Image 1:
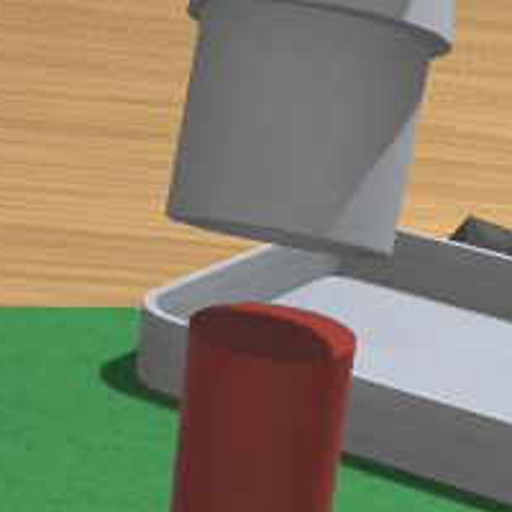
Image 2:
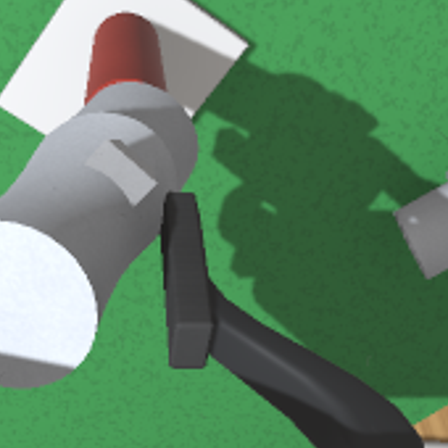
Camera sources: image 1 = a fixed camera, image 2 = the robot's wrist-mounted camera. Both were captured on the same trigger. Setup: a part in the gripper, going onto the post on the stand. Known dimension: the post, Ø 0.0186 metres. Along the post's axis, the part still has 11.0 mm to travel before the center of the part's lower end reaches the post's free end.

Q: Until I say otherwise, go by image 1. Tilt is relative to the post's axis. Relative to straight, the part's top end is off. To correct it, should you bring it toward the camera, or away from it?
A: toward

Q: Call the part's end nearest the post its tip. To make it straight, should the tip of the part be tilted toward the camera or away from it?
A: The tip should be tilted 19.8° away from the camera.

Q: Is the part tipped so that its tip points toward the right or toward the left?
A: Its tip points toward the left.

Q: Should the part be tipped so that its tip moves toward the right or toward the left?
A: Its tip should move toward the right.

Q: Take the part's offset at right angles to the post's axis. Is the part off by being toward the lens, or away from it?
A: Toward the lens, 2.3 mm.

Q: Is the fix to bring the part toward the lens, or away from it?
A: Away from the lens, 2.3 mm.

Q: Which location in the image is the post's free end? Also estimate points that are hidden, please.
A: [272, 330]

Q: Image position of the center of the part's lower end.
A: [277, 238]

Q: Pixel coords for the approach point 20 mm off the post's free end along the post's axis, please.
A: [294, 149]

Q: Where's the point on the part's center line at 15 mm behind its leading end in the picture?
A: [304, 95]

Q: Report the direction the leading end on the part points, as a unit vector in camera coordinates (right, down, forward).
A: [-0.18, 0.97, 0.13]

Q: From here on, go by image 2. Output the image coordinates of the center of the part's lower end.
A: [138, 139]

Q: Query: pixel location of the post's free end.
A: [126, 120]

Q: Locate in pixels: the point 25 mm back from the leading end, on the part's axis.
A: [90, 200]

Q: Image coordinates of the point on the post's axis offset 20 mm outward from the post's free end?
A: [126, 159]

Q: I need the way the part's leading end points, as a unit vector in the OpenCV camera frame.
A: [0.44, -0.52, 0.73]

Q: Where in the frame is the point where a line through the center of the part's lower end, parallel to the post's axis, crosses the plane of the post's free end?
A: [138, 119]

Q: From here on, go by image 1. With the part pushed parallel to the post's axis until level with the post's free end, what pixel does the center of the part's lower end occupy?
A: [265, 337]

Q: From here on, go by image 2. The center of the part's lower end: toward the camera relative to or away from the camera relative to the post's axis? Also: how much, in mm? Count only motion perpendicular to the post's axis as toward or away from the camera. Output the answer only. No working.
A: 0.2 mm toward

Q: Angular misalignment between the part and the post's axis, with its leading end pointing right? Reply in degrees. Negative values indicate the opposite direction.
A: +19.8

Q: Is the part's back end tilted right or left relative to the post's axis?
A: Left
